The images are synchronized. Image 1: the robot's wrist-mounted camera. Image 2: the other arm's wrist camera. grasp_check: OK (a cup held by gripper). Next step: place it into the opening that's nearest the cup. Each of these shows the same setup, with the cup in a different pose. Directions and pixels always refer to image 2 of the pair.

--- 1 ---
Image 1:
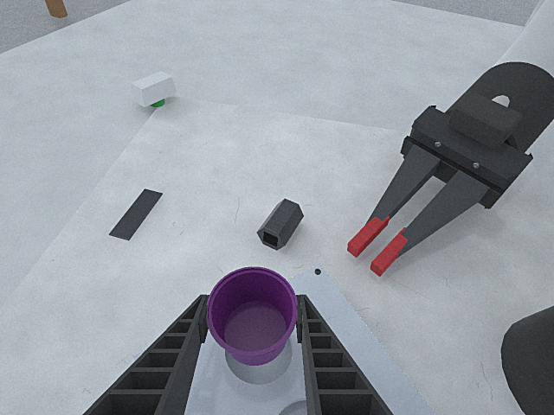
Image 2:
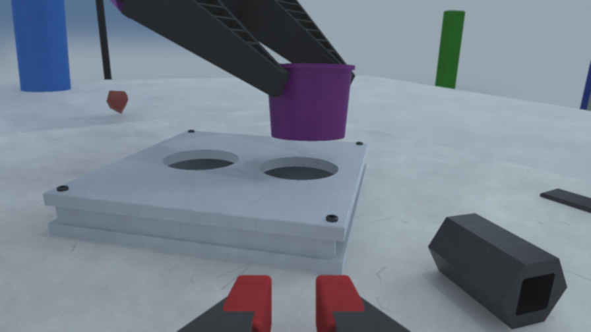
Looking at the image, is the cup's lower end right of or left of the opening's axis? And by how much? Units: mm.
Right, 4 mm

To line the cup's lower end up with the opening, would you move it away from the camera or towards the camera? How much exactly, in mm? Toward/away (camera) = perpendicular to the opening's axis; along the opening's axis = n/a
0 mm

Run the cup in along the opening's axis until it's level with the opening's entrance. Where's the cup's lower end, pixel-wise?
x=306, y=167

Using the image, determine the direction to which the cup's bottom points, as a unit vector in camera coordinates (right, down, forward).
[-0.01, 0.98, 0.21]

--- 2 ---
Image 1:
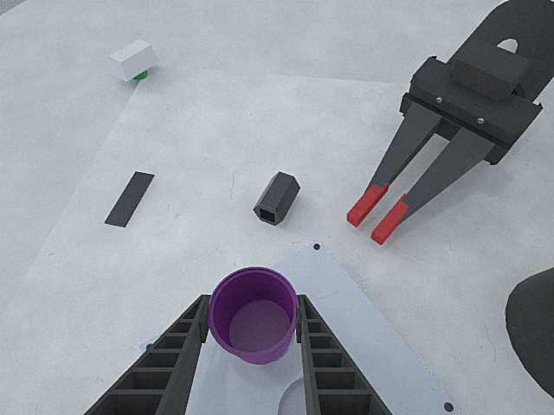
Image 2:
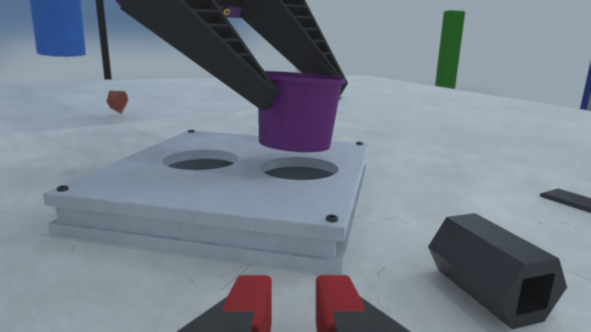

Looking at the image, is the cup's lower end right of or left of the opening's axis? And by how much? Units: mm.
Left, 3 mm

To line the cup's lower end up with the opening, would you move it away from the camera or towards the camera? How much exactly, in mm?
Towards, 3 mm

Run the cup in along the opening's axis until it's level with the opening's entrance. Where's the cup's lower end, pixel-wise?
x=294, y=165

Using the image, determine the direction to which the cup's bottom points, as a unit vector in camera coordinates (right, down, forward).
[-0.08, 0.96, 0.27]

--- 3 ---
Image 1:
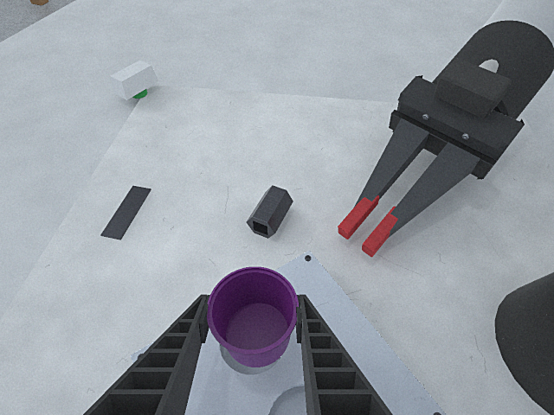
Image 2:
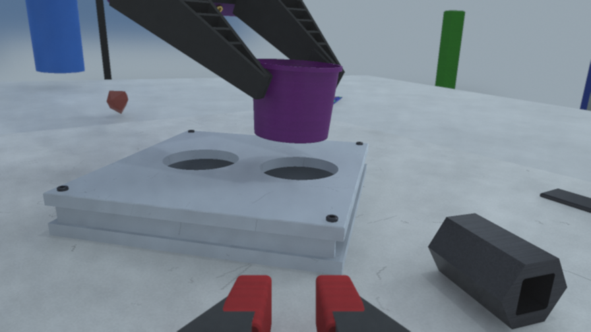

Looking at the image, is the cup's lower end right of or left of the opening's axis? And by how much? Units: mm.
Left, 4 mm

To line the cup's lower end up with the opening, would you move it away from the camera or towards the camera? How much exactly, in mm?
Away, 1 mm

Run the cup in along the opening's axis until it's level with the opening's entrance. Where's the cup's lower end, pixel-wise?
x=290, y=167

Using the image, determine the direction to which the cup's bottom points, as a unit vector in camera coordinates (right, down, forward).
[-0.07, 0.95, 0.32]

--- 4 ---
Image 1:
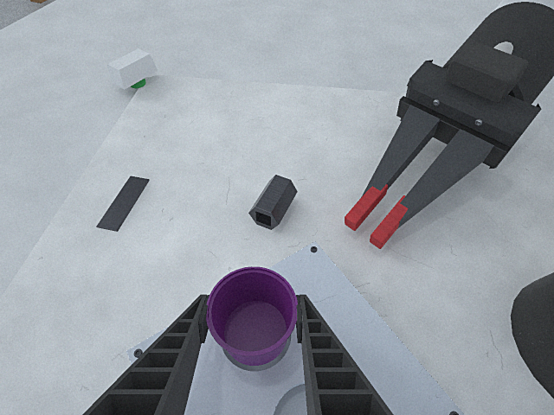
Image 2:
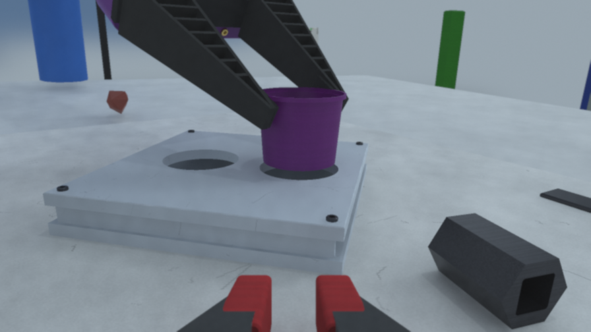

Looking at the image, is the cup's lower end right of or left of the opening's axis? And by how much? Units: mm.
0 mm

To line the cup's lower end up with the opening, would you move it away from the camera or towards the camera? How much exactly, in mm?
0 mm

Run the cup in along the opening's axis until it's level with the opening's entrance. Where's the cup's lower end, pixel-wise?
x=298, y=167

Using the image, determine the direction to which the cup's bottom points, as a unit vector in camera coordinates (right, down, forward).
[-0.02, 0.95, 0.30]
